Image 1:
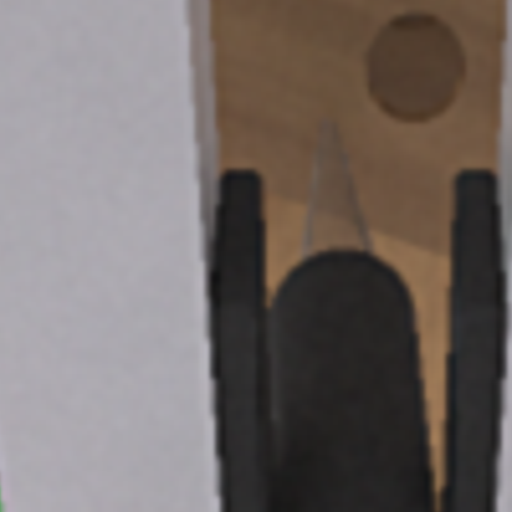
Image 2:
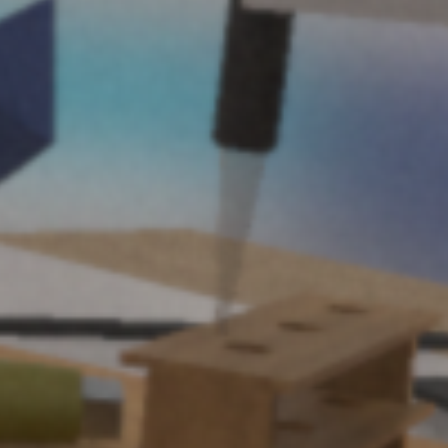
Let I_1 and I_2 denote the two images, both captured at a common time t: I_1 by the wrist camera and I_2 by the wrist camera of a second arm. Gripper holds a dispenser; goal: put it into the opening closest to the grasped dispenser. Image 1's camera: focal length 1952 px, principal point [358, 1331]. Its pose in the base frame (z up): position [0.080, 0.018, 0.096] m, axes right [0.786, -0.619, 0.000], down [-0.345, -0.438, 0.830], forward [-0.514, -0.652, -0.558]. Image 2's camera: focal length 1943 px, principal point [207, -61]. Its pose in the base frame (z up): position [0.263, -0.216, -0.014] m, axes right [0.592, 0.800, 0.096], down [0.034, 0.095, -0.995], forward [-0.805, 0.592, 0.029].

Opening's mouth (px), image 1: [415, 69]
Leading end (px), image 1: [328, 129]
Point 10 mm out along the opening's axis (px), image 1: [417, 134]
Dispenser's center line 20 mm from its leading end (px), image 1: [337, 258]
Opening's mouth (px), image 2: [247, 347]
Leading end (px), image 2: [220, 335]
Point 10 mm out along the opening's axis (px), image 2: [253, 278]
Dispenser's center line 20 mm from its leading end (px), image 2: [236, 202]
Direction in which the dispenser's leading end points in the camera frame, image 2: [-0.12, 0.99, 0.01]
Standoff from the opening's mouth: 0.2 mm
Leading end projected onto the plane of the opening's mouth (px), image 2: [220, 337]
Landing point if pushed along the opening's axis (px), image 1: [329, 128]

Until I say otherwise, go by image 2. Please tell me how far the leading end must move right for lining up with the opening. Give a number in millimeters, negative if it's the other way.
4.2

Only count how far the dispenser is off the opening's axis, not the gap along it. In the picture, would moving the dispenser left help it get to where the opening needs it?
No

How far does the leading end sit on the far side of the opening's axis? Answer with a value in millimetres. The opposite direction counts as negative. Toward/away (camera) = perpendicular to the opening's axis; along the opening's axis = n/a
6.5

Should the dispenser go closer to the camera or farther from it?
Closer

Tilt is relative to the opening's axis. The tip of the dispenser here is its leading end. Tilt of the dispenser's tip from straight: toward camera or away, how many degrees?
Away, 2.3°

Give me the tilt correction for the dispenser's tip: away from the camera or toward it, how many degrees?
Toward the camera, 2.3°

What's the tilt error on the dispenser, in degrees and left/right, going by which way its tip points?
1.7° left

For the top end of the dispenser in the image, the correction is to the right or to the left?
left
